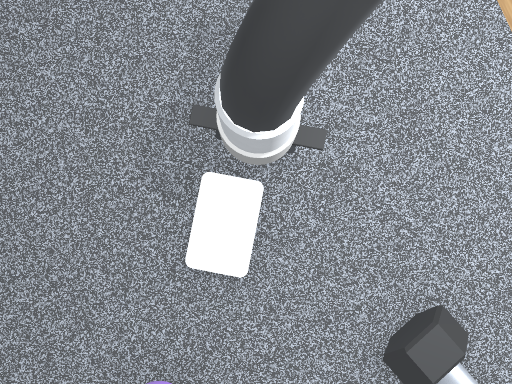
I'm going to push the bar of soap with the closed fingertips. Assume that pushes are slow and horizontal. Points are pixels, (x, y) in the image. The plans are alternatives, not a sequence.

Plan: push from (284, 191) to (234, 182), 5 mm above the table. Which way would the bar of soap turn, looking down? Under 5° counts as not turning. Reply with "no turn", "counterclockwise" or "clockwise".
counterclockwise

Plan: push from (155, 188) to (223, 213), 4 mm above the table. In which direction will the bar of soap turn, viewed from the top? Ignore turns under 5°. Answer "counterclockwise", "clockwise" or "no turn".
clockwise

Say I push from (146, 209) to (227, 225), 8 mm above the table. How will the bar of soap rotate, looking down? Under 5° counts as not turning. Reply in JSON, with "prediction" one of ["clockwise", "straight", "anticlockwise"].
{"prediction": "straight"}
